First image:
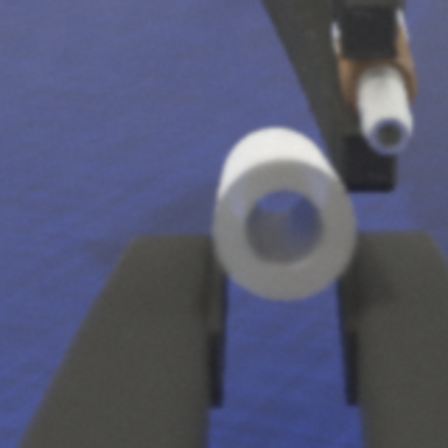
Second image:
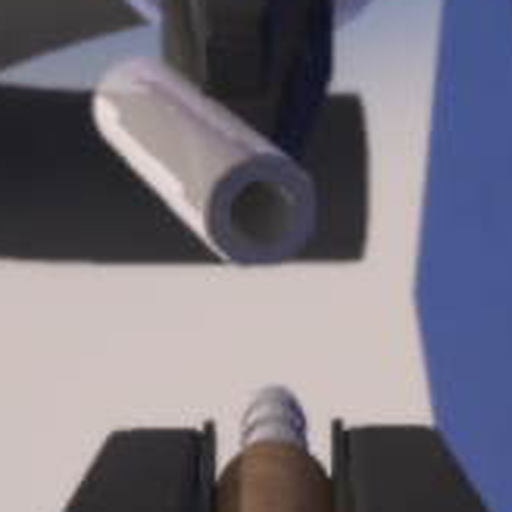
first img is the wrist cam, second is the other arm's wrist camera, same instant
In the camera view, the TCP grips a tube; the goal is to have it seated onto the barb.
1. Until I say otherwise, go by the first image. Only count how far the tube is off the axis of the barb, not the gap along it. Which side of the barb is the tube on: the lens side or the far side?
the lens side
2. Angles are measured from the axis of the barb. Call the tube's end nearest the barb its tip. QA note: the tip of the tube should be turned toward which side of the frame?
Right
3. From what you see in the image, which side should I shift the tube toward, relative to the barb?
The right
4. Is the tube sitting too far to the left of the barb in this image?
Yes
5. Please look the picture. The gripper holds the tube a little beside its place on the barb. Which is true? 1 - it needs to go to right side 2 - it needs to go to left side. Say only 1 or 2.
1
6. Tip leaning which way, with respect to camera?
Away from the camera.
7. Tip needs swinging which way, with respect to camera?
Toward the camera.
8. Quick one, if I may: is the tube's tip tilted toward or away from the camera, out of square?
Away
